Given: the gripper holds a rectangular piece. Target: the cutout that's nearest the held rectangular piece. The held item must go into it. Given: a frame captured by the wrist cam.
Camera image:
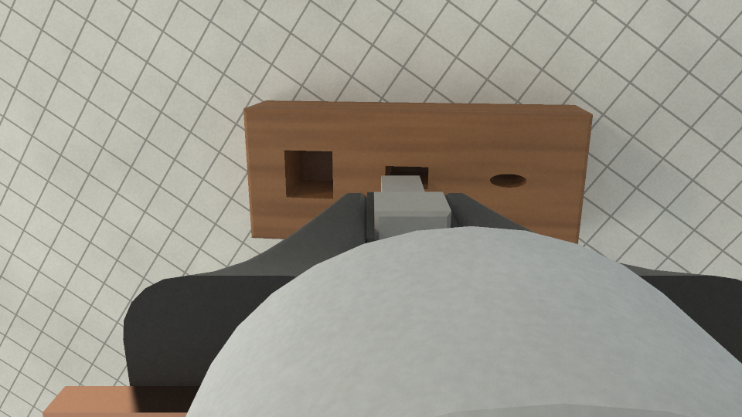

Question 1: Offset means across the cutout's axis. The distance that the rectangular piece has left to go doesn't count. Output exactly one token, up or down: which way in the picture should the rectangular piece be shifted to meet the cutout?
up
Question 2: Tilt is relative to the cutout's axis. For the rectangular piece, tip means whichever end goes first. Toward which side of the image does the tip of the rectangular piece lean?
Left
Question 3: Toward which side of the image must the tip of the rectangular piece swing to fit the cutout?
Right
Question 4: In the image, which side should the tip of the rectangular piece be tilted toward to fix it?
Right
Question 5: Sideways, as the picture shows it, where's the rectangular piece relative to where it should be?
Too far left
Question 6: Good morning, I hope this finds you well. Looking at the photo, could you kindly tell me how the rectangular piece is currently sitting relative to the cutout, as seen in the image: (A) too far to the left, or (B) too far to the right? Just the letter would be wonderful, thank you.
A
